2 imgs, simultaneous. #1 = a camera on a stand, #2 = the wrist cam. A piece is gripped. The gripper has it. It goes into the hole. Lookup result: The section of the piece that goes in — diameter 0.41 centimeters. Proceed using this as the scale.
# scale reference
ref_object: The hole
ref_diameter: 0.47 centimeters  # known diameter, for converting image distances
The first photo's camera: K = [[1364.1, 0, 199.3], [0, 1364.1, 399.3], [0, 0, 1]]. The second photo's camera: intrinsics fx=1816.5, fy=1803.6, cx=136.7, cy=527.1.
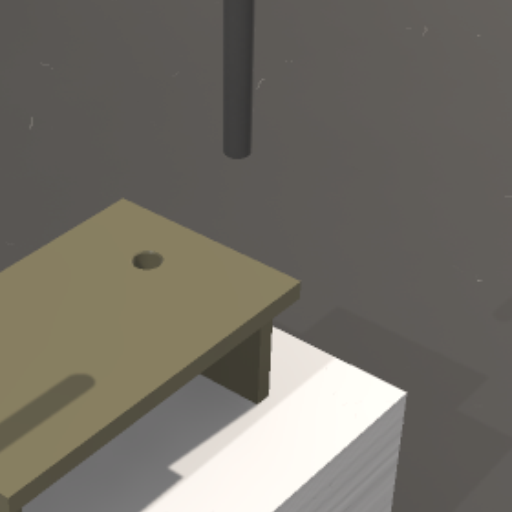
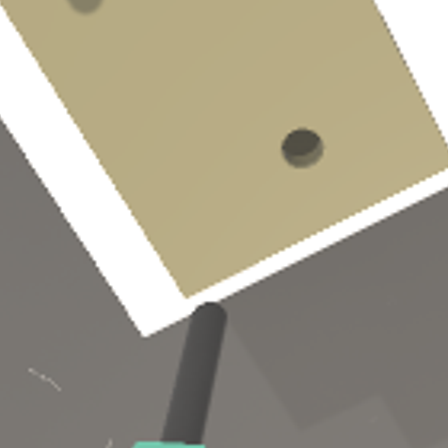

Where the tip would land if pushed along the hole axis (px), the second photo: (203, 225)
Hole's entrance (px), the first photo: (146, 259)
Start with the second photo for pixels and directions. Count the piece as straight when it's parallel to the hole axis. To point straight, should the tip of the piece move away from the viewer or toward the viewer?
toward
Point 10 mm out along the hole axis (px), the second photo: (308, 183)
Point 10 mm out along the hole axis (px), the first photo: (145, 204)
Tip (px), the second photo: (209, 317)
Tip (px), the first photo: (237, 151)
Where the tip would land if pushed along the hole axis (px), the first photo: (233, 287)
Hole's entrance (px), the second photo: (302, 148)
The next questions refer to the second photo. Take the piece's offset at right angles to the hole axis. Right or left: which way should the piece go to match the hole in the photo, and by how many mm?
Right, 12.8 mm
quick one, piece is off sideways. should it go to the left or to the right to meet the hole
to the right
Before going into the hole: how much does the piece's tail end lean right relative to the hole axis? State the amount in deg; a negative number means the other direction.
-7
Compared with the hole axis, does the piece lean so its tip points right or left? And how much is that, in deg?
Right, 7°
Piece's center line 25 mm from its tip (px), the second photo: (186, 423)
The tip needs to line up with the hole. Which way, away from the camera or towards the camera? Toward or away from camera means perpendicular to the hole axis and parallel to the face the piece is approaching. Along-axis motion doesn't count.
Towards
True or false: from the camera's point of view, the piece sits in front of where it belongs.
False
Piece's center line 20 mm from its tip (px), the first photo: (238, 27)
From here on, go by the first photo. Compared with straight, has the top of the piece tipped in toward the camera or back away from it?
It has tipped 8 degrees in toward the camera.
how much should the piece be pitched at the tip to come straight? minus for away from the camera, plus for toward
+8°
